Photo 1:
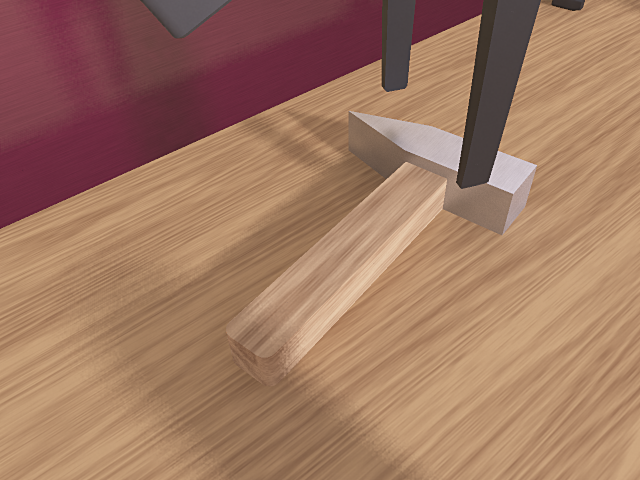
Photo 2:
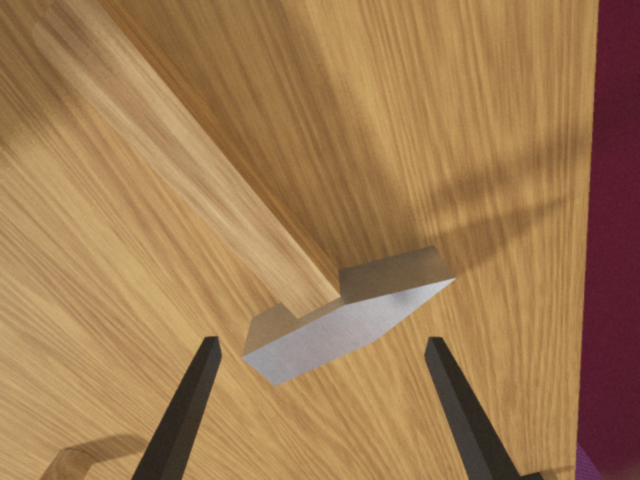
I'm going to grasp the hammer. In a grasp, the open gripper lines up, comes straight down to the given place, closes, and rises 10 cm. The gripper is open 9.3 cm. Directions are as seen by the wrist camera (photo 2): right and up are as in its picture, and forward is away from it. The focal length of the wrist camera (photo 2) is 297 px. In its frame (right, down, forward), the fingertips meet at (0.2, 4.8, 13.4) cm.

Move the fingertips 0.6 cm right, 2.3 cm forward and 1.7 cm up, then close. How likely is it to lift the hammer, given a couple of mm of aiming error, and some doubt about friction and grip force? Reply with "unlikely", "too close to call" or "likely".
unlikely

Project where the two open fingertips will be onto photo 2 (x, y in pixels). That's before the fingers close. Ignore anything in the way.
(246, 297) and (422, 298)

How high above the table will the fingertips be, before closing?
1.9 cm
